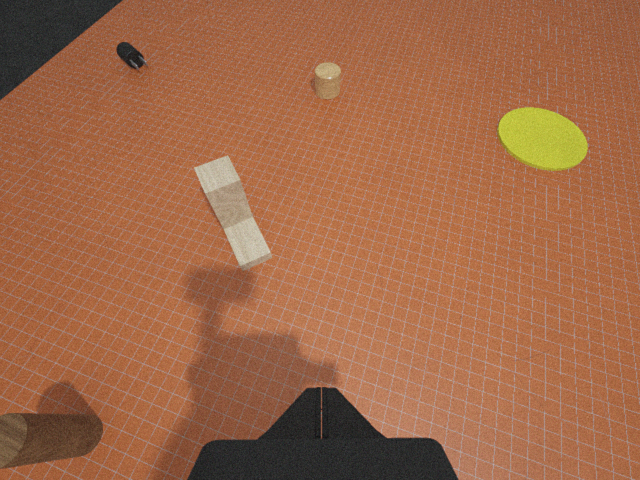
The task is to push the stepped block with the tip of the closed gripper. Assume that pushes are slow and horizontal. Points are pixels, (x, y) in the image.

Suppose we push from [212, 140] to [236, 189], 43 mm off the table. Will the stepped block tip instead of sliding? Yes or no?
No
